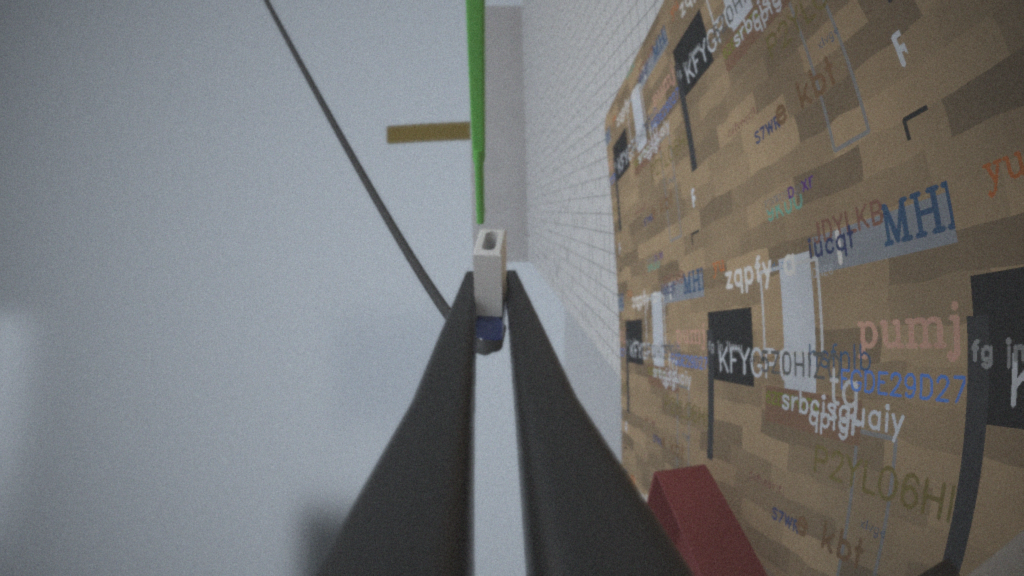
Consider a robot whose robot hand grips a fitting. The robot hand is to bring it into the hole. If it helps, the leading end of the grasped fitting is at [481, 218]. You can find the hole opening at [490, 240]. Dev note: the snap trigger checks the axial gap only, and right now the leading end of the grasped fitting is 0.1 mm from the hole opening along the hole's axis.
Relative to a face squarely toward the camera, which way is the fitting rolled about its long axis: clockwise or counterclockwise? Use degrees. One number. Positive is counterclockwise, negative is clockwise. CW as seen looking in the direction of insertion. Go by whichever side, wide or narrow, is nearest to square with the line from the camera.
-4
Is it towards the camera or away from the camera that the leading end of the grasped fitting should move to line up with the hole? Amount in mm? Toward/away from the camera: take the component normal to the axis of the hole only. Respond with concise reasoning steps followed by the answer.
Leading end at [481, 218], hole at [490, 240]
Gap along the axis ≈ 0.1 mm
Pushed straight in, it lands at [481, 218]
Its miss has a component of 22.1 px away from the camera
Scale that way ≈ 1.8 px/mm
Offset = 22.1 / 1.8 = 12.3 mm
Final answer: Towards, 12.3 mm
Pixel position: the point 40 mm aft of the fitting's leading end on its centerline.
[476, 51]
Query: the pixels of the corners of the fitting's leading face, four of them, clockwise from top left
[478, 212], [485, 212], [483, 224], [476, 224]
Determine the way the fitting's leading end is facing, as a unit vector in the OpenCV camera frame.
[0.00, 0.85, 0.53]
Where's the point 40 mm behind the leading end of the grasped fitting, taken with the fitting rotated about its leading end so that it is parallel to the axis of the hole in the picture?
[476, 51]
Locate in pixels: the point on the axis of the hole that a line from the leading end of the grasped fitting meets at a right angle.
[490, 239]
